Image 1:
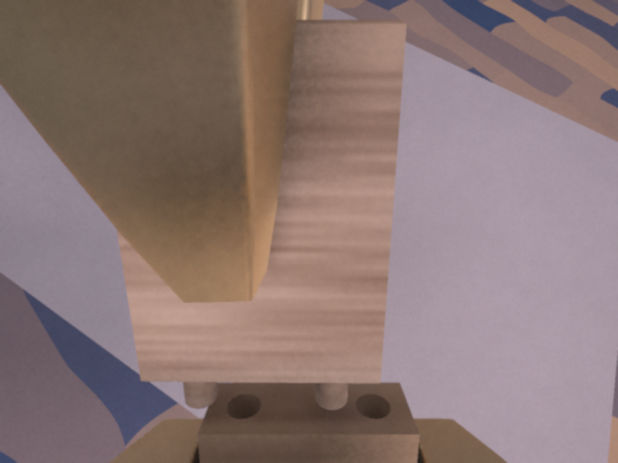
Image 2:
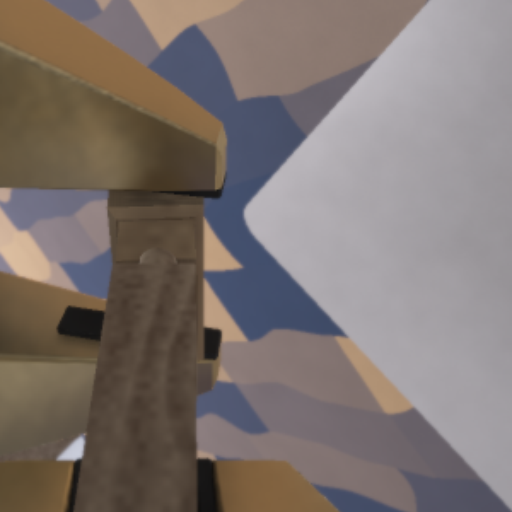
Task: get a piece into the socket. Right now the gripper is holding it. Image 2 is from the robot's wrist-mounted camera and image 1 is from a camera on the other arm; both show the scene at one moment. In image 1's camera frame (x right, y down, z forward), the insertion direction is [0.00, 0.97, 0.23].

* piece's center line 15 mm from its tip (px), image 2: [153, 421]
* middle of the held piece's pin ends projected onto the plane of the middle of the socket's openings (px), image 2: [159, 306]
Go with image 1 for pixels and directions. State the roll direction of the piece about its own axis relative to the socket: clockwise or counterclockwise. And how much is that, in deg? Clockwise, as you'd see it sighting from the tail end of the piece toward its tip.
1° clockwise
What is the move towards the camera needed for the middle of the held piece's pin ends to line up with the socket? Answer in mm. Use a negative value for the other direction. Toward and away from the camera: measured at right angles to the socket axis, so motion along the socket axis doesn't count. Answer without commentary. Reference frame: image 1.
1
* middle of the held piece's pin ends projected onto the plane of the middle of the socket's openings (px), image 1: [266, 405]
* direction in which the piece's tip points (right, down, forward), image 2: [0.03, -0.52, 0.86]
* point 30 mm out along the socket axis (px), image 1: [308, 182]
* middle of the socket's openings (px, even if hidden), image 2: [160, 337]
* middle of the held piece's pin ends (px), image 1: [266, 400]
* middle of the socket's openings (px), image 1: [308, 405]
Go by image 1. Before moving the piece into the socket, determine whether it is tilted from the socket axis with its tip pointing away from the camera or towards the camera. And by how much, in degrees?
3° away
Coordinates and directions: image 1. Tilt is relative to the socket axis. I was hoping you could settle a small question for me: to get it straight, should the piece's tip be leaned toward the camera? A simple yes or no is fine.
Yes
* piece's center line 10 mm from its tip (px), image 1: [264, 335]
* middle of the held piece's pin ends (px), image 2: [159, 310]
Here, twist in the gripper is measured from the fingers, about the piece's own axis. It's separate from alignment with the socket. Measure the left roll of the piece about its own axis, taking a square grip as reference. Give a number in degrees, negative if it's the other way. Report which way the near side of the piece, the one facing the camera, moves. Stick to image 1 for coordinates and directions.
-3
